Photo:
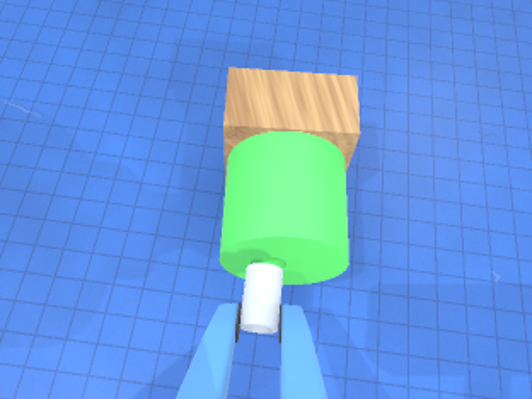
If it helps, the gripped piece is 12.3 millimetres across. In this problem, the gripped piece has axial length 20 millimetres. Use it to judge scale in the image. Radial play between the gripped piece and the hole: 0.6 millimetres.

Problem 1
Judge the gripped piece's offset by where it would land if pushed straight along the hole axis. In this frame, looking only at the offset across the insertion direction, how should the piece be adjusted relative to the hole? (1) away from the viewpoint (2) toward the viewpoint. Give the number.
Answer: 1
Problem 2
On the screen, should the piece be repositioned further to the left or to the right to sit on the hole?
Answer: It should be repositioned further to the right.
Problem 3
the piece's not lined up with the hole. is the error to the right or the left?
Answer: to the left
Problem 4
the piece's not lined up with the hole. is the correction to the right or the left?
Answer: to the right
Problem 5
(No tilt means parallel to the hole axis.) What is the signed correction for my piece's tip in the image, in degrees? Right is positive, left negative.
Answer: -3.8°
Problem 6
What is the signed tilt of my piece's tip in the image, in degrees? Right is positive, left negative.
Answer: 3.8°
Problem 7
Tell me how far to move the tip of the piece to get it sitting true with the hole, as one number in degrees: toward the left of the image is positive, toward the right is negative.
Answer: 3.8°
